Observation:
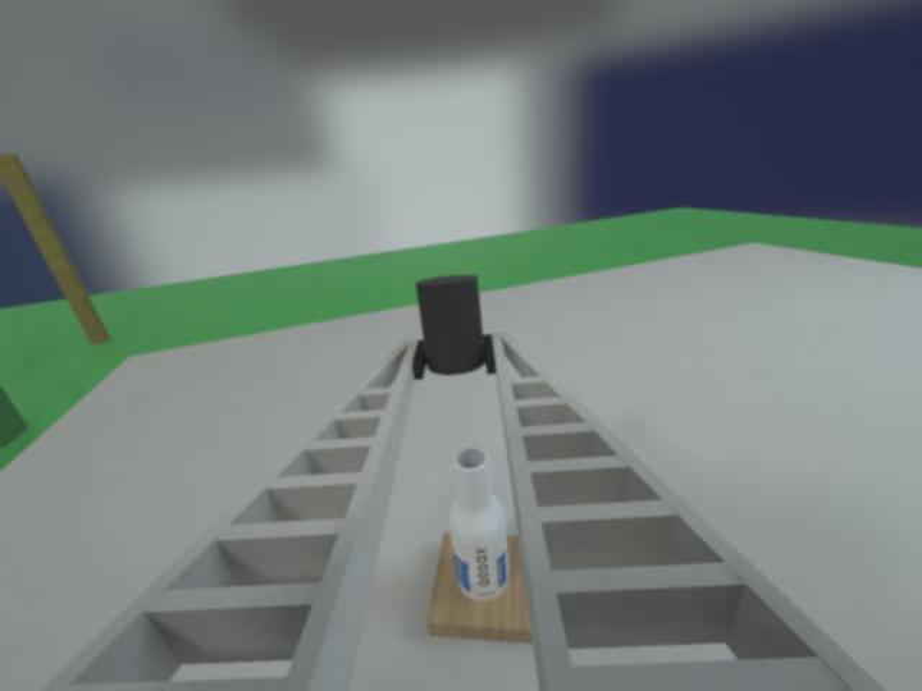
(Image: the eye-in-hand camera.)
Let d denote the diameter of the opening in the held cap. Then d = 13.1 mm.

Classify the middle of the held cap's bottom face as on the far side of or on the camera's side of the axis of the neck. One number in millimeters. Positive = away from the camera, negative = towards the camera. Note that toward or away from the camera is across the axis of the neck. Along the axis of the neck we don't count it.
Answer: -12
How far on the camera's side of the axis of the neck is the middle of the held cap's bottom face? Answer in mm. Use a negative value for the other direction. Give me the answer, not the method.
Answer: +12
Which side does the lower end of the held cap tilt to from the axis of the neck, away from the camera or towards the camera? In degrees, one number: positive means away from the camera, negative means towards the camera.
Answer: -8
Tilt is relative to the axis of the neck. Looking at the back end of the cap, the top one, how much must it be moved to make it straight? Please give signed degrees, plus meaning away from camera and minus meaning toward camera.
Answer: -8°
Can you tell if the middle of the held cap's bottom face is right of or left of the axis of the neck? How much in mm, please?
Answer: Left, 1 mm
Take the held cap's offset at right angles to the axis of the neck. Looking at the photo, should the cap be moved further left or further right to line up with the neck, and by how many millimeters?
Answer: Further right, 1 mm
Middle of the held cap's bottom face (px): [456, 365]
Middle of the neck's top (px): [470, 458]
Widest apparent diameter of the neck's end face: 36 px
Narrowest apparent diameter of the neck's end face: 24 px
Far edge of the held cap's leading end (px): [455, 356]
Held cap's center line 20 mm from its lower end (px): [447, 291]
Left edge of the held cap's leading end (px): [427, 368]
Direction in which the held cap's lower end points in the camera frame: [0.11, 0.95, 0.28]
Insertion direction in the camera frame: [0.09, 0.90, 0.42]
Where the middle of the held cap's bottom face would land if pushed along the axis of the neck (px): [469, 484]
